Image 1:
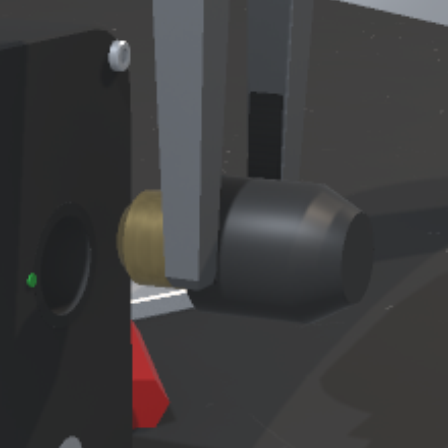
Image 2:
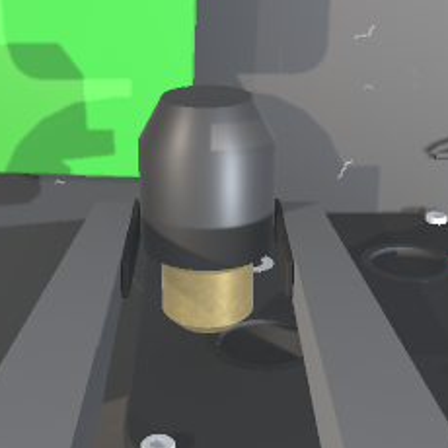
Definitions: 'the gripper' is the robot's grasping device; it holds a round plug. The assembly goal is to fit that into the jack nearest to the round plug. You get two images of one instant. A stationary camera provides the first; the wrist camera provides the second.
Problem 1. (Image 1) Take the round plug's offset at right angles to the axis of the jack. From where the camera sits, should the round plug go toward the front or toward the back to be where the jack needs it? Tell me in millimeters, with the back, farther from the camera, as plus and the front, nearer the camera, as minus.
-8.6 mm
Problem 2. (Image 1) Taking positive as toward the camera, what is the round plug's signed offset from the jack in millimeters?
-8.6 mm
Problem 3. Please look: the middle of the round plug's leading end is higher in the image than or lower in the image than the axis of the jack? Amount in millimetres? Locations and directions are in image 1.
5.9 mm higher
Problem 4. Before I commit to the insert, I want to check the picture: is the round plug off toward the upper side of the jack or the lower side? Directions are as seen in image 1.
It's off toward the upper side in the picture.
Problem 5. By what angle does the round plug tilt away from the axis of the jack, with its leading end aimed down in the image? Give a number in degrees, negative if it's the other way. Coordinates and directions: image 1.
+1
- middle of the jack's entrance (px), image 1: (65, 265)
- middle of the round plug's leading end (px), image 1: (132, 236)
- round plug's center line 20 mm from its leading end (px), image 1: (246, 247)
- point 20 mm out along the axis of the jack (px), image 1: (180, 280)
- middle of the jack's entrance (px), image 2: (263, 341)
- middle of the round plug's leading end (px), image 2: (207, 317)
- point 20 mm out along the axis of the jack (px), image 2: (265, 236)
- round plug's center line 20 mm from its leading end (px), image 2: (207, 207)
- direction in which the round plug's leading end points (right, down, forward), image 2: [0.01, 0.95, 0.31]
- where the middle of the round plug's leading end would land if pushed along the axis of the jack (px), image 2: (207, 351)
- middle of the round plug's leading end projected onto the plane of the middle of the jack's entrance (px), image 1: (95, 232)
